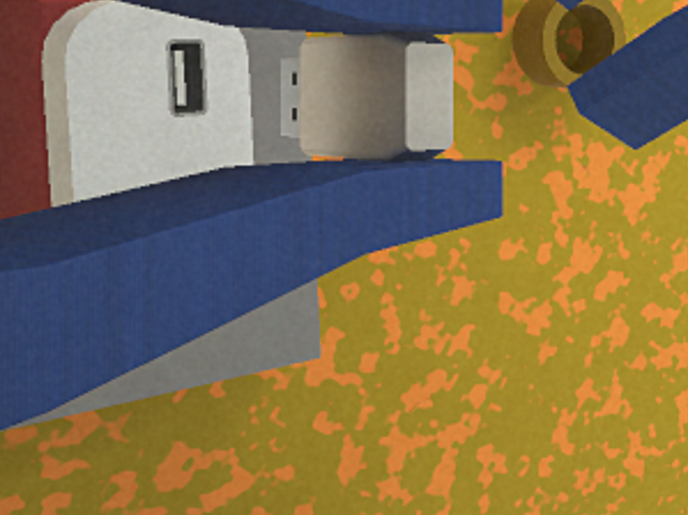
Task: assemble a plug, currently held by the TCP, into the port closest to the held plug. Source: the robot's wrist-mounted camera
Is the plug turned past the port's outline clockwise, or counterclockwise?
clockwise
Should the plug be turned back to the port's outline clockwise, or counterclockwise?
counterclockwise
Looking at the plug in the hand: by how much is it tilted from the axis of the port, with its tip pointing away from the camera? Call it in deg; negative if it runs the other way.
+2.3
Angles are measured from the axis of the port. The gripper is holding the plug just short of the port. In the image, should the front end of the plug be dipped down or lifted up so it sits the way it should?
up
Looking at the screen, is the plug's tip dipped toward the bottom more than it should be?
Yes
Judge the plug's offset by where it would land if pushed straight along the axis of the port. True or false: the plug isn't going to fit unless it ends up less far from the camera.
True
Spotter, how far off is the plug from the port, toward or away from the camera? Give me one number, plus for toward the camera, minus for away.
-1 mm
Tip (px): [295, 96]
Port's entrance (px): [187, 77]
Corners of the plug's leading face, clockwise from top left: [280, 57], [310, 57], [310, 135], [280, 135]
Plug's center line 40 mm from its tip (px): [413, 96]
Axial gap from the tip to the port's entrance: 44 mm
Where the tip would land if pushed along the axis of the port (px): [194, 84]
